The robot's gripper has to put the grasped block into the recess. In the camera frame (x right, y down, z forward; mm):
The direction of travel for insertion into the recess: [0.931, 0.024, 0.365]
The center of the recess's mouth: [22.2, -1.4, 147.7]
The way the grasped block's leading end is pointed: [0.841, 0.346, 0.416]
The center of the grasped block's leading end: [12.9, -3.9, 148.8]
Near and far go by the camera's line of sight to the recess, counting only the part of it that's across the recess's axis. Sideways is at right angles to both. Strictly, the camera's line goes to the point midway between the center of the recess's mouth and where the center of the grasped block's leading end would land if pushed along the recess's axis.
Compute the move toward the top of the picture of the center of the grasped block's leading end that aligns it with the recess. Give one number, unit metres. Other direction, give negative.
-0.0022
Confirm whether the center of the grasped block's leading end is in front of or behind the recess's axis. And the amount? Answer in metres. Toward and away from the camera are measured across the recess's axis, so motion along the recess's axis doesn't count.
behind, 0.0045 m
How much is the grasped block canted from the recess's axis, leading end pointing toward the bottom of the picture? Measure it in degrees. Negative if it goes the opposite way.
19
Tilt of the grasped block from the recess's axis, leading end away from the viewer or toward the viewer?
away
